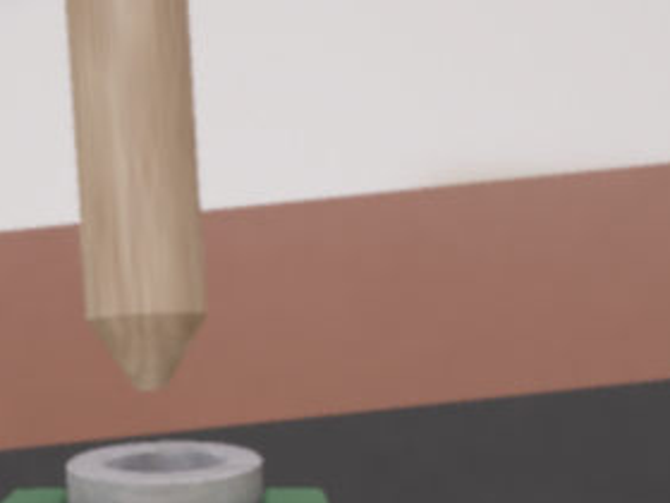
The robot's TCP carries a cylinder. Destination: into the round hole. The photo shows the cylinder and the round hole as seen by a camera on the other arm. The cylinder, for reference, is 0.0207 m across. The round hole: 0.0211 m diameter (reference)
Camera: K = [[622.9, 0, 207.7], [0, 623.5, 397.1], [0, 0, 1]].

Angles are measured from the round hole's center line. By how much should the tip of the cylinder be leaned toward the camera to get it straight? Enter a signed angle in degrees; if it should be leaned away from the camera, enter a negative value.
-2°
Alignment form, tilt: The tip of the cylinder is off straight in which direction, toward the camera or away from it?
The tip is off straight by 2° toward the camera.
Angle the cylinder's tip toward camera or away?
away
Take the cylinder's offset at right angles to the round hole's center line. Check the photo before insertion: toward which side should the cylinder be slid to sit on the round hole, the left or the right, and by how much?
The right, 2.0 mm
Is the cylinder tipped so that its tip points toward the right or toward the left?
Its tip points toward the right.
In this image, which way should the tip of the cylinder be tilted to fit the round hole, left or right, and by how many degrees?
Left, 2 degrees
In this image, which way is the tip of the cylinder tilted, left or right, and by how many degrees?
Right, 2 degrees
